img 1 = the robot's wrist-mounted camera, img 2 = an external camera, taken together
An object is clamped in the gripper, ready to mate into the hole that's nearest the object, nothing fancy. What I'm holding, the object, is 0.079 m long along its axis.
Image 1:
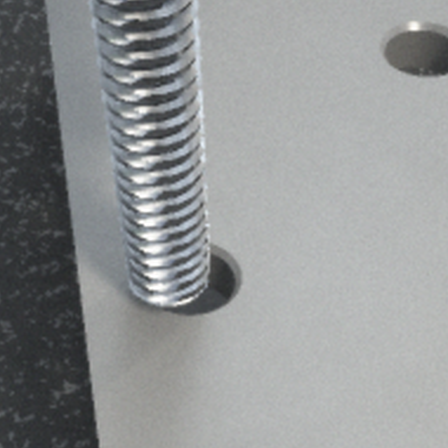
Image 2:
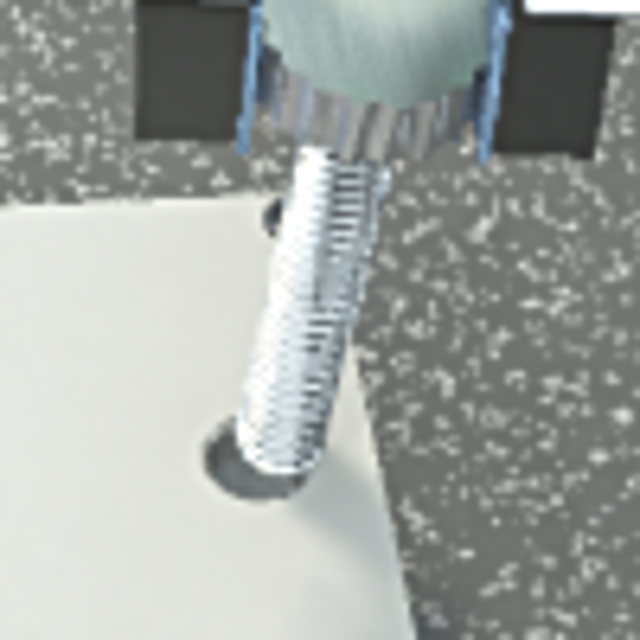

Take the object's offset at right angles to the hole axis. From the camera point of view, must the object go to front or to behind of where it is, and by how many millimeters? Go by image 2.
To front, 2 mm
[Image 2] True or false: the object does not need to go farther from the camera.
True
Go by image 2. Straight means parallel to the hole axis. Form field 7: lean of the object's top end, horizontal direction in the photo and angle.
Right, 3°
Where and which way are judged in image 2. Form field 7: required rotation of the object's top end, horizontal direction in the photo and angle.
Left, 3°
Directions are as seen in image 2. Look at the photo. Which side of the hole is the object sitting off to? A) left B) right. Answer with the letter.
B
